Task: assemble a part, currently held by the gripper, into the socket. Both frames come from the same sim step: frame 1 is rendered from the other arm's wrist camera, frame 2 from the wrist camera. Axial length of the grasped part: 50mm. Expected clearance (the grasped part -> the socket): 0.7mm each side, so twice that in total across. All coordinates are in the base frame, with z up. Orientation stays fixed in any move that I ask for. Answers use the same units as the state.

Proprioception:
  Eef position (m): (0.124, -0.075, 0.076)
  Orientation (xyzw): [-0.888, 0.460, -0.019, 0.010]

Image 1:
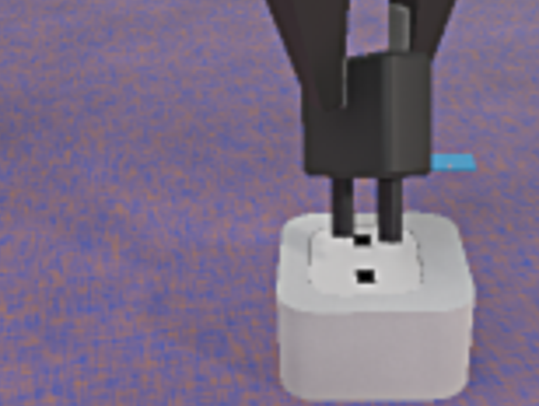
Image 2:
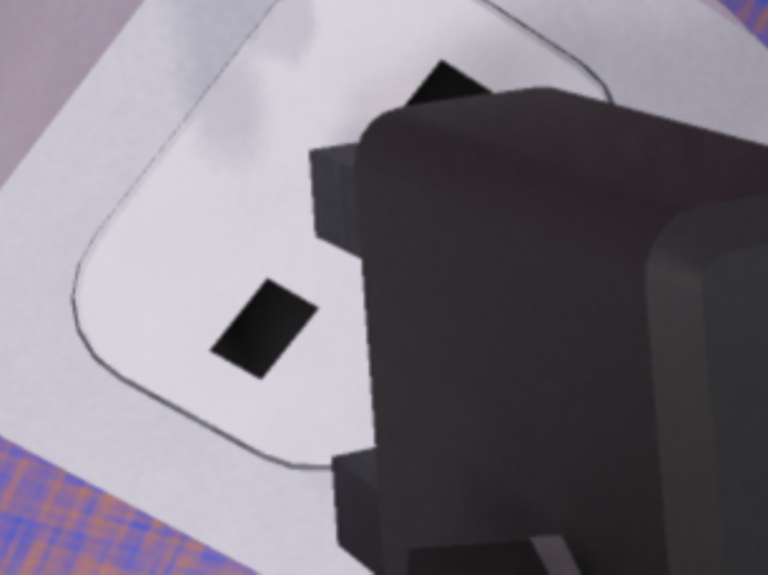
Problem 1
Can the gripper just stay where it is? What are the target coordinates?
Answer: (0.124, -0.075, 0.076)
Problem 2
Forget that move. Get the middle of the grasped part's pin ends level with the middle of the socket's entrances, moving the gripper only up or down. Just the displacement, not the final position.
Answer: (0.000, 0.000, -0.008)
